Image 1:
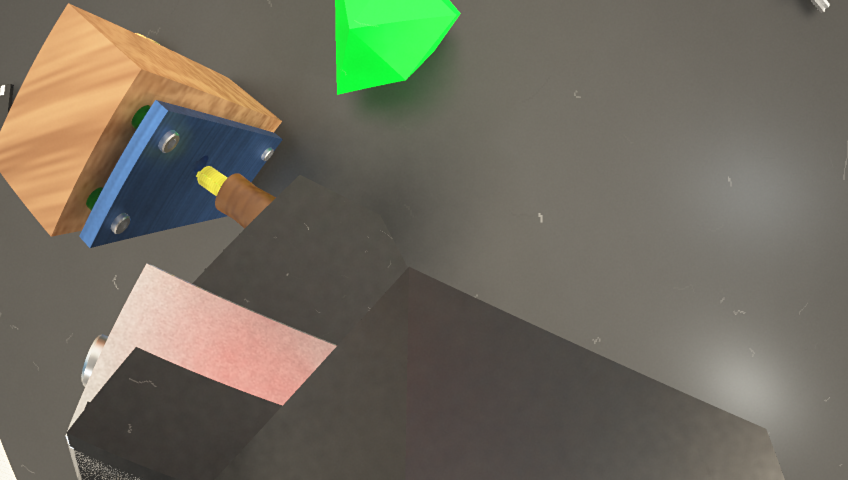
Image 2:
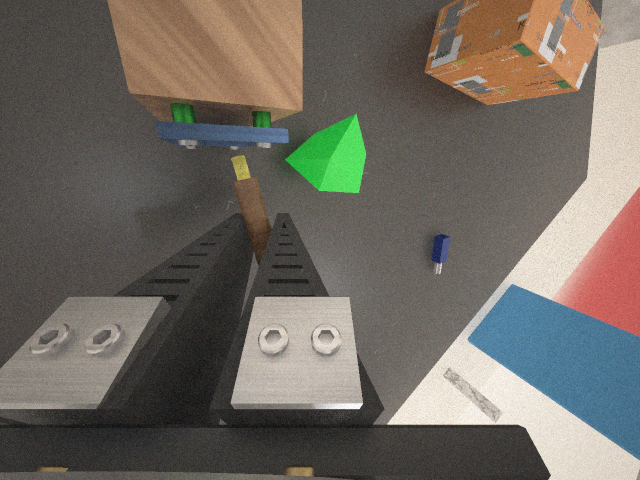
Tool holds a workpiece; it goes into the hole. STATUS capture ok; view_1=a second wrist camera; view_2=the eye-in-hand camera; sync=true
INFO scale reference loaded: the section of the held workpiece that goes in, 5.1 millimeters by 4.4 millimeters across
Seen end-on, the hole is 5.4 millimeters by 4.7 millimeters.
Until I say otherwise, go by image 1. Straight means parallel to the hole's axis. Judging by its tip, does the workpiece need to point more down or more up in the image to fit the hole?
up
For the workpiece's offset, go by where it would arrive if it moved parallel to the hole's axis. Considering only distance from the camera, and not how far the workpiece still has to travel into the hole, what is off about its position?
It is too close to the camera
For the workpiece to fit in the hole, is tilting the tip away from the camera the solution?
No
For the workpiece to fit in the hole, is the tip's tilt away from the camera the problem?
Yes
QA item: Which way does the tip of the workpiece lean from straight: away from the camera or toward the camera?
The tip leans 15° away from the camera.
